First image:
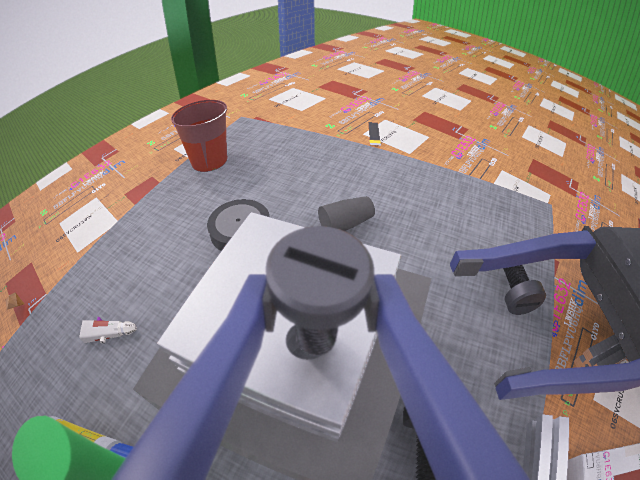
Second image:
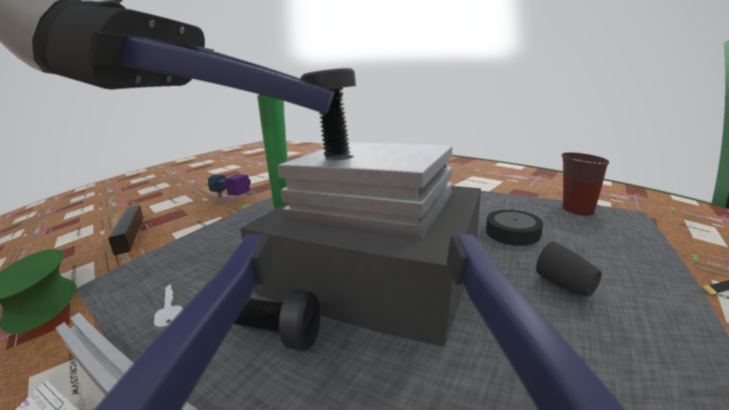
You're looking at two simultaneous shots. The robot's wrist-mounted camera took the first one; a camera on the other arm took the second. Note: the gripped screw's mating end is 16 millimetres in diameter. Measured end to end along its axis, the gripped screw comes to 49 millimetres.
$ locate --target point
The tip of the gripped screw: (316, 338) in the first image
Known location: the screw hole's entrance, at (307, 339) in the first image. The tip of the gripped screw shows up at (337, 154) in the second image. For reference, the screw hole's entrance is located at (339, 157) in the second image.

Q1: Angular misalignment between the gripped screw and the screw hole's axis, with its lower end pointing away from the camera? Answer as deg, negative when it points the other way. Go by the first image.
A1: 3

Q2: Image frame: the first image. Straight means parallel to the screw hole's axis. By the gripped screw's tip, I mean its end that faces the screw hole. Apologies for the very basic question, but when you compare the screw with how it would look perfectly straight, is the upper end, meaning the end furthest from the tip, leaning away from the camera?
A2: No
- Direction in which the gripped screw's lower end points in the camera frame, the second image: [0.10, 0.93, 0.37]

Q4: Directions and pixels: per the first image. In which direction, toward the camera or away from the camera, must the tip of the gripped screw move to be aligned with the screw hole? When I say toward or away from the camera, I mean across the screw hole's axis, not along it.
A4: Away

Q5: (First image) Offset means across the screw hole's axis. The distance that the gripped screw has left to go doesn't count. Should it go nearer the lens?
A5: No
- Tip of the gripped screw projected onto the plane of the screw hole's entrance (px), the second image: (337, 158)
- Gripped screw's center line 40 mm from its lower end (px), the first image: (319, 280)
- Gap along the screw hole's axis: 2.3 mm

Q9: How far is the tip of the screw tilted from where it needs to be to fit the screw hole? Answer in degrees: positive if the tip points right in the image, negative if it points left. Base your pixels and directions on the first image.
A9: -2°

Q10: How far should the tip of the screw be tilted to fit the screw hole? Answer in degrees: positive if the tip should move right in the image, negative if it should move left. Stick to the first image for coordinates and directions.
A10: +2°
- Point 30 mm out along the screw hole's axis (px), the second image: (335, 106)
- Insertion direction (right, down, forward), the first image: [0.00, 0.68, 0.74]
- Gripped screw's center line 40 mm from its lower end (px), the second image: (328, 86)
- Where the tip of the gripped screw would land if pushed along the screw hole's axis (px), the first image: (316, 340)
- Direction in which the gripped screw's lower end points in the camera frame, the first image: [-0.04, 0.64, 0.77]
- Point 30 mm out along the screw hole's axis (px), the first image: (304, 297)

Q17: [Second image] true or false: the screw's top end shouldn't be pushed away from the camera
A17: false

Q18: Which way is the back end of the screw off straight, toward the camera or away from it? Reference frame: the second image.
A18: Toward the camera, by 2°.
